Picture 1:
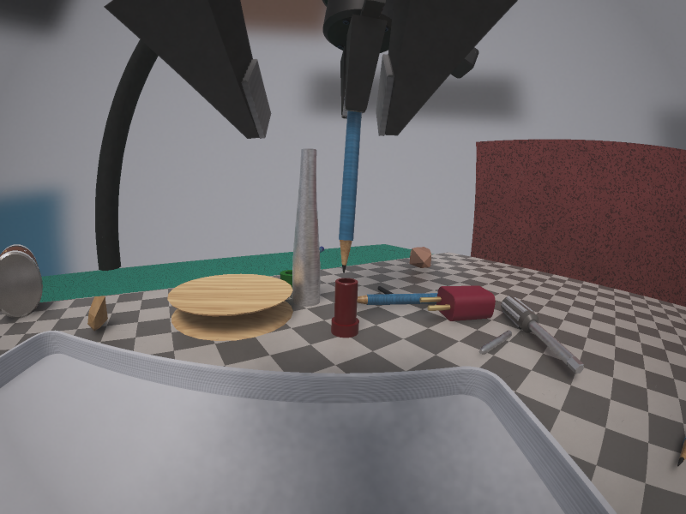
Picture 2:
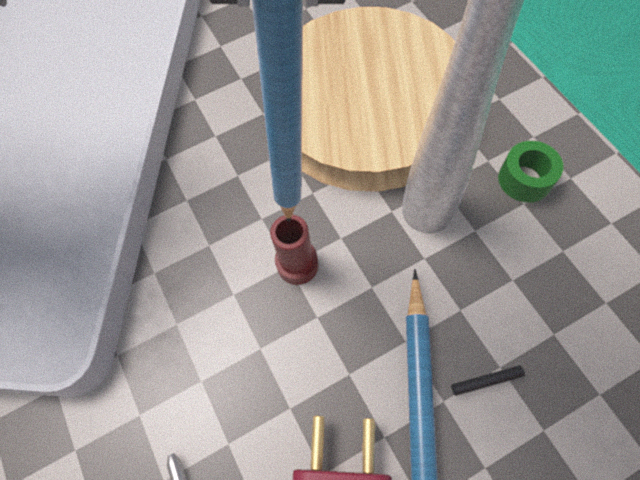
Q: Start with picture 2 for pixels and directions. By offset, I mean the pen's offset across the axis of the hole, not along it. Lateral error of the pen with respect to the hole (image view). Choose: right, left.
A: Right

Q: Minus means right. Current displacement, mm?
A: -0.8 mm

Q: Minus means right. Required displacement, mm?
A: 0.8 mm

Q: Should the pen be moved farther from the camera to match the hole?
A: No

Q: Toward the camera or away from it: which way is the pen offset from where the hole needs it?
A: Away

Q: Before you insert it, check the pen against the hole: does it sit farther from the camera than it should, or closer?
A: Farther

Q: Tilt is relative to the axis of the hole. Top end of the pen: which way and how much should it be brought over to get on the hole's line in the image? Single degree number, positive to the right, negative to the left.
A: -4°

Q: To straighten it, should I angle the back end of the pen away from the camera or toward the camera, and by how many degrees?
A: Away from the camera, 4 degrees

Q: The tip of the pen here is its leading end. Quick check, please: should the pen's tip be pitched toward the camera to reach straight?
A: Yes
